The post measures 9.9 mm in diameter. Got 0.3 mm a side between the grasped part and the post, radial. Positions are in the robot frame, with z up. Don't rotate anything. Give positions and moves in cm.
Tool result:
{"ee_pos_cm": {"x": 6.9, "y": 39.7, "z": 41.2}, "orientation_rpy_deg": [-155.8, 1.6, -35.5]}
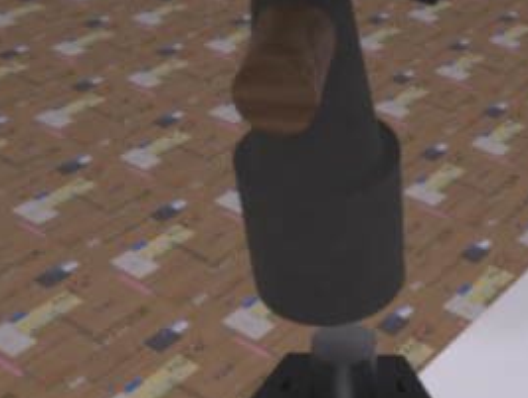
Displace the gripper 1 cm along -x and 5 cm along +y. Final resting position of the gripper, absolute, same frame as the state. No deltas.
{"x": 5.9, "y": 44.7, "z": 41.2}
